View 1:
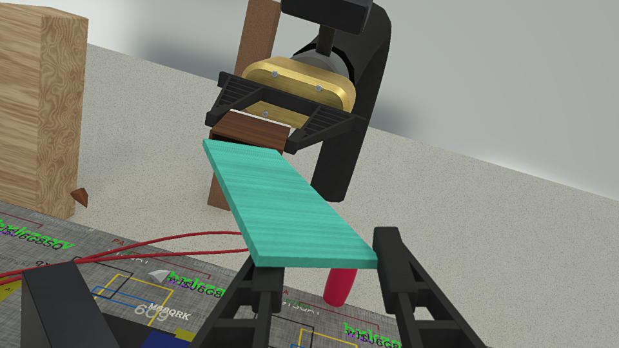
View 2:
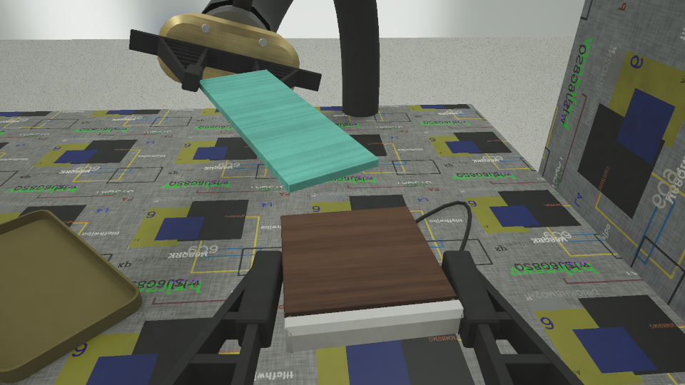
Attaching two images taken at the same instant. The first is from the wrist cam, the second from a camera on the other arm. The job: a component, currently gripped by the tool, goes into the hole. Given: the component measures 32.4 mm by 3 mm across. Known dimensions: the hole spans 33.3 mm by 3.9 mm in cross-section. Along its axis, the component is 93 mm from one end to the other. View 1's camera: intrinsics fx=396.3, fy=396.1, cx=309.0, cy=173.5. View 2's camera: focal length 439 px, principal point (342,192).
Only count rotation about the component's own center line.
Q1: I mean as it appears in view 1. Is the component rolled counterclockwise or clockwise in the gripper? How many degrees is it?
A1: 16° clockwise

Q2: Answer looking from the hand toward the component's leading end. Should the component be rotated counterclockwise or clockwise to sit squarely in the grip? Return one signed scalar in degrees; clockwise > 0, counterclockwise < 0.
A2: -16

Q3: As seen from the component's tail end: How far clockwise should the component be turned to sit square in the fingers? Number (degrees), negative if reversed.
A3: -16

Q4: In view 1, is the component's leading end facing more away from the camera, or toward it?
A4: Away

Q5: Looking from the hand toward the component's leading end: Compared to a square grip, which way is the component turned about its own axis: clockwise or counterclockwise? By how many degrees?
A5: 16° clockwise
